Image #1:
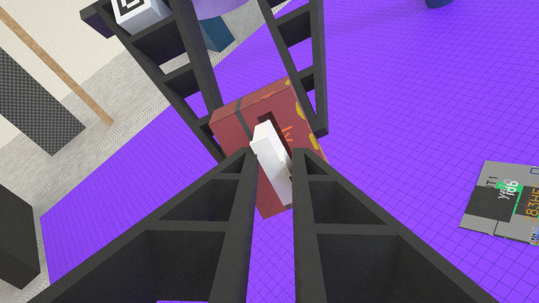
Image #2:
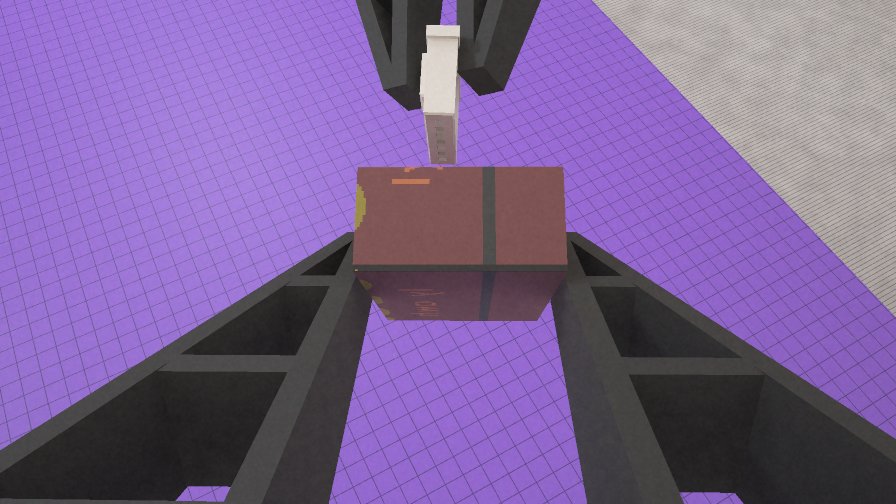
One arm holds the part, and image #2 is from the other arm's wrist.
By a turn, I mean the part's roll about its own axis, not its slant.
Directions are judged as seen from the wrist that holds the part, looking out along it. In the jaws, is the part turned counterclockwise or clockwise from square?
Counterclockwise
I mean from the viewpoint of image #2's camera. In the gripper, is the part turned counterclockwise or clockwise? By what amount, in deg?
26° clockwise
